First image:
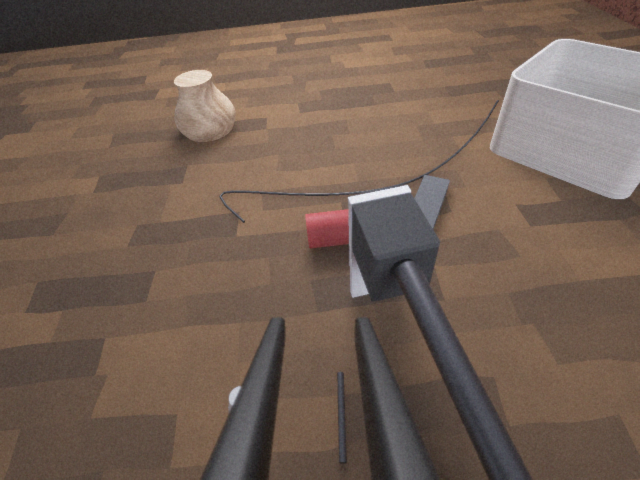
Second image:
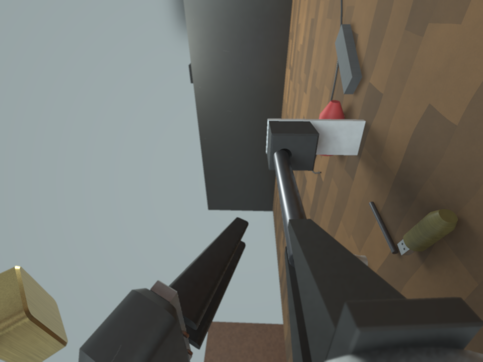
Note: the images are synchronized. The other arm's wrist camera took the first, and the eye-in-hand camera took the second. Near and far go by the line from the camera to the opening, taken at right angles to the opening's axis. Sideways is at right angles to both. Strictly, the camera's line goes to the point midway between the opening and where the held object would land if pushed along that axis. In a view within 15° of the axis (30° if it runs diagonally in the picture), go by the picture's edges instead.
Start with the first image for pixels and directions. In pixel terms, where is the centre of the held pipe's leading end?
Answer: [406, 269]

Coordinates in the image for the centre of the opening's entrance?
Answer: [402, 267]

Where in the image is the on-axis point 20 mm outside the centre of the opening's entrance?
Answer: [417, 298]

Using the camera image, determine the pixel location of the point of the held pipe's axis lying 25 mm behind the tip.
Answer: [426, 310]

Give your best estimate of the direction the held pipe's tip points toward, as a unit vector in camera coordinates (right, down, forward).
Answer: [-0.21, -0.70, 0.68]

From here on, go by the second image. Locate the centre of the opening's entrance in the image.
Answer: [284, 155]

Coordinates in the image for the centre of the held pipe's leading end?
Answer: [281, 157]

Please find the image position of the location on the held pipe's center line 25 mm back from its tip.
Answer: [283, 169]

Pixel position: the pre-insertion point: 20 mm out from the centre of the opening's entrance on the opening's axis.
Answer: [286, 165]

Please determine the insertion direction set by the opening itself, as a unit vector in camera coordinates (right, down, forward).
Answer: [0.04, -0.48, 0.87]

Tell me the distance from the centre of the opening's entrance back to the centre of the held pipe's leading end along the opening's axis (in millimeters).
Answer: 4

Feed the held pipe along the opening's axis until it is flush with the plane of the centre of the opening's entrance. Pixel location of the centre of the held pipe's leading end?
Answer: [280, 155]

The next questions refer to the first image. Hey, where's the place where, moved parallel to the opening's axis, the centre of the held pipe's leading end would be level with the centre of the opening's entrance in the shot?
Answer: [403, 263]

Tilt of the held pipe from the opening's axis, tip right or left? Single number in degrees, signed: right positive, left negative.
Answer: 0

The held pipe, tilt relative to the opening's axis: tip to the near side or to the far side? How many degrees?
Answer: 1° to the far side

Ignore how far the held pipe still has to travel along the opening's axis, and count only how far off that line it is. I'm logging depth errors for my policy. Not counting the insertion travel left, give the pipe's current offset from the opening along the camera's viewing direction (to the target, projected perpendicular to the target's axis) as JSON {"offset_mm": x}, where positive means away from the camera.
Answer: {"offset_mm": -3}
